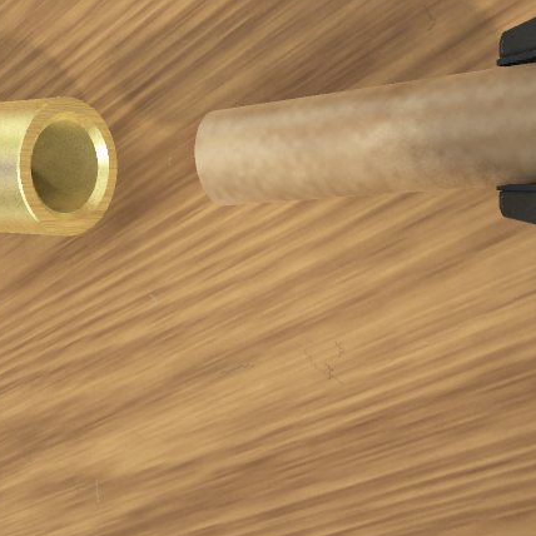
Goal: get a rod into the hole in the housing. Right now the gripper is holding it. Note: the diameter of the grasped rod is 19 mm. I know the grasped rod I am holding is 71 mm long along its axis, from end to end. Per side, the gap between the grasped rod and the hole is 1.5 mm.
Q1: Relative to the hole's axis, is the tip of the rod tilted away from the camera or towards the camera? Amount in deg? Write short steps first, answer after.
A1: Tip at [221, 158]
50 mm back along its center line: [479, 129]
If it were straight, that would be at [476, 153]
The difference has a component of 4.3 px away from the camera
At about 1.83 px/mm, that's 4.3 / 1.83 = 2.3 mm
Its rear end leans asin(2.3 / 50) = 3° that way, so its tip points towards the camera
So: towards, 3 degrees

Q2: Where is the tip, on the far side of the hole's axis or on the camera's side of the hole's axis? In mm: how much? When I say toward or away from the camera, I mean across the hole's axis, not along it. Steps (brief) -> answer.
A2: Tip at [221, 158], hole at [71, 166]
Gap along the axis ≈ 43.6 mm
Pushed straight in, it lands at [65, 160]
Its miss has a component of 5.9 px towards the camera
Scale that way ≈ 3.08 px/mm
Offset = 5.9 / 3.08 = 1.9 mm
So: camera's side, 1.9 mm

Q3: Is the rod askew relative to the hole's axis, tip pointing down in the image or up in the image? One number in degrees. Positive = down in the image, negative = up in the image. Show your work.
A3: Tip at [221, 158]
50 mm back along its center line: [479, 129]
If it were straight, that would be at [476, 153]
The difference has a component of 24.2 px up in the image
At about 6.13 px/mm, that's 24.2 / 6.13 = 3.9 mm
Its rear end leans asin(3.9 / 50) = 4° that way, so its tip points down in the image
So: 4

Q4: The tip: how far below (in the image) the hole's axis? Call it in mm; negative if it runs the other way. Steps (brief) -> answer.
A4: Tip at [221, 158], hole at [71, 166]
Gap along the axis ≈ 43.6 mm
Pushed straight in, it lands at [65, 160]
Its miss has a component of 5.7 px up in the image
Scale that way ≈ 4.29 px/mm
Offset = 5.7 / 4.29 = 1.3 mm
So: -1.3

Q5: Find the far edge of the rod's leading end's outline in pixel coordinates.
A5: [244, 158]

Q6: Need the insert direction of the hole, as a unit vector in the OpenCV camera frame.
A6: [-0.81, 0.00, 0.59]

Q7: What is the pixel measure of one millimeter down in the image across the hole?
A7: 4.3

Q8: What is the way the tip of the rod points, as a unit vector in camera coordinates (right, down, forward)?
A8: [-0.83, 0.08, 0.55]
